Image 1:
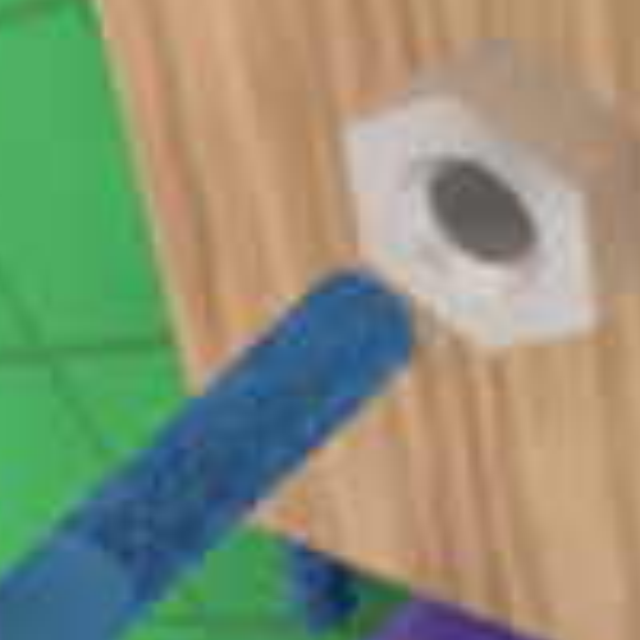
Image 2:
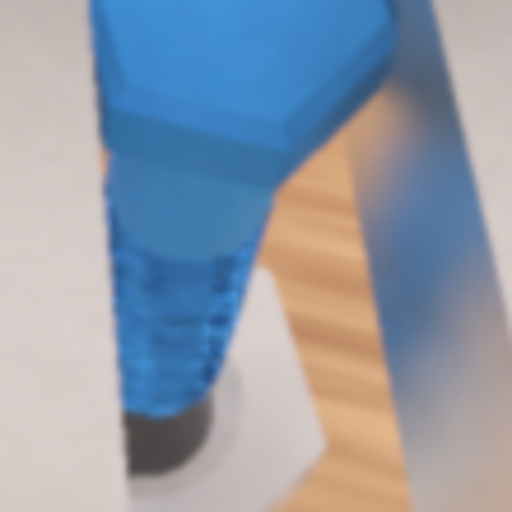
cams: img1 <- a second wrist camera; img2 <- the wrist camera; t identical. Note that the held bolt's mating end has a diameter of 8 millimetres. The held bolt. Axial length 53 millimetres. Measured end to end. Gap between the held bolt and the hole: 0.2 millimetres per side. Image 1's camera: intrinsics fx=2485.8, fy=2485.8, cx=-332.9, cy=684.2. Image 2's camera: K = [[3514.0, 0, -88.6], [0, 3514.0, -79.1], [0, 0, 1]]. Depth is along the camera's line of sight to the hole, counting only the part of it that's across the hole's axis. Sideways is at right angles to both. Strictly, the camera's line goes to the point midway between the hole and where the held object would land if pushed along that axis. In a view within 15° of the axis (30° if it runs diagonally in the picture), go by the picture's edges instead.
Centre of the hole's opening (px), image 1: (466, 227)
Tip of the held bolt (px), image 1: (370, 316)
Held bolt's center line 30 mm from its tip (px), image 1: (64, 604)
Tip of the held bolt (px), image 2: (153, 347)
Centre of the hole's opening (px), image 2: (142, 398)
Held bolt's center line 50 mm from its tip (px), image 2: (230, 4)
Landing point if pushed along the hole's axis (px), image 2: (142, 397)
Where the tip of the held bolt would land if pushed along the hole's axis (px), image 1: (466, 227)

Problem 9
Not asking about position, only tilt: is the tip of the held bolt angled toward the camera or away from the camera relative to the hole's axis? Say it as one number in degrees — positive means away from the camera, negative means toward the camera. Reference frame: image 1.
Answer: 0

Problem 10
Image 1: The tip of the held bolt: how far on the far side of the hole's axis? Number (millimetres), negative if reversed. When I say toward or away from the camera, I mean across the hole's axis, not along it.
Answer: 0.0
